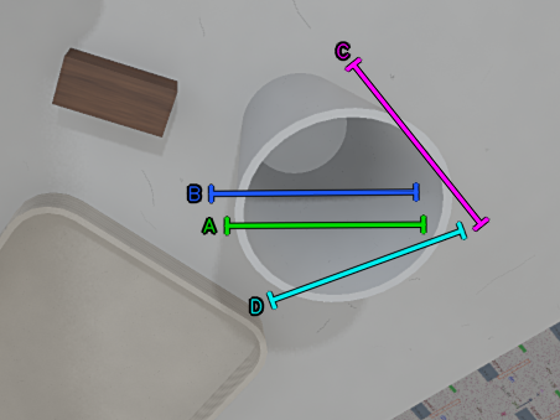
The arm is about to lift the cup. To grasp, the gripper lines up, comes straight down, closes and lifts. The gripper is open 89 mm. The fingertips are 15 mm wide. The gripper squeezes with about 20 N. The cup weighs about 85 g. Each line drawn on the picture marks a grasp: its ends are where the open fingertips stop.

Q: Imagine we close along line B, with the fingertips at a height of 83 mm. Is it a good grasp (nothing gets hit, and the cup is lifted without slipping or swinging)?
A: No.
